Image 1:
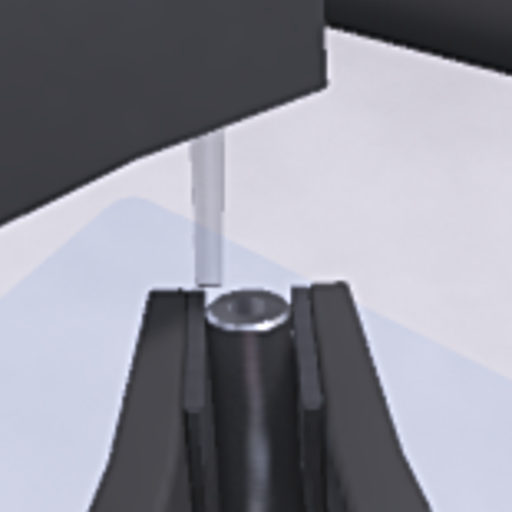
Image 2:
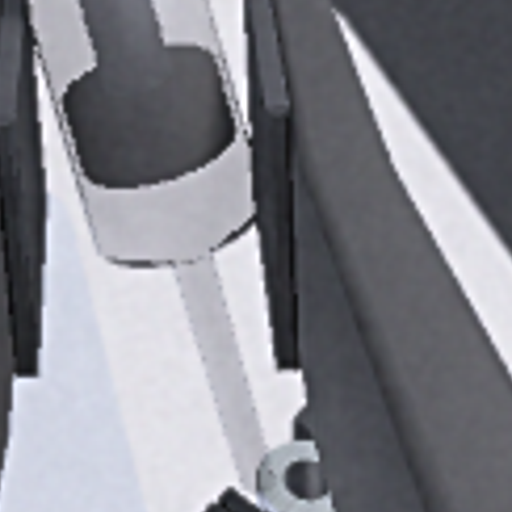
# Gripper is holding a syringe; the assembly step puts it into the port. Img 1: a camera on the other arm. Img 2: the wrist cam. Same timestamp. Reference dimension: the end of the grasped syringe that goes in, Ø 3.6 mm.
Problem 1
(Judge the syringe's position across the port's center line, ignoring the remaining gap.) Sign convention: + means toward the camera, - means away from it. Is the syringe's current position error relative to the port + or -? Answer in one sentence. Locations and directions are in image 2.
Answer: The error is +.

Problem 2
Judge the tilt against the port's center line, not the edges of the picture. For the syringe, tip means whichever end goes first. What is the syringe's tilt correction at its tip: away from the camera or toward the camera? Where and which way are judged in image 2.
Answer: The tip needs 13.7° away from the camera.

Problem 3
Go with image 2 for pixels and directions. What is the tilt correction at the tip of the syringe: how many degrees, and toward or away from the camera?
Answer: 13.7° away from the camera

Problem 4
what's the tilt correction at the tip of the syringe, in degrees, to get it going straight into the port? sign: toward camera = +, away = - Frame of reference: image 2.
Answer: -13.7°

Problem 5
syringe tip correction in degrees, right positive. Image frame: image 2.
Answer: -13.9

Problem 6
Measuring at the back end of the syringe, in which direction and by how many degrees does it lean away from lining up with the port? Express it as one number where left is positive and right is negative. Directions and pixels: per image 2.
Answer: +13.9°

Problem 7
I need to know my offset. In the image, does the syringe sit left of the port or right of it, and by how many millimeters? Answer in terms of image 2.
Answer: Left of it, 4.1 mm

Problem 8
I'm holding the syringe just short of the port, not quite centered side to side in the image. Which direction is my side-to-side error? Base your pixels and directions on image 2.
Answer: Leftward.
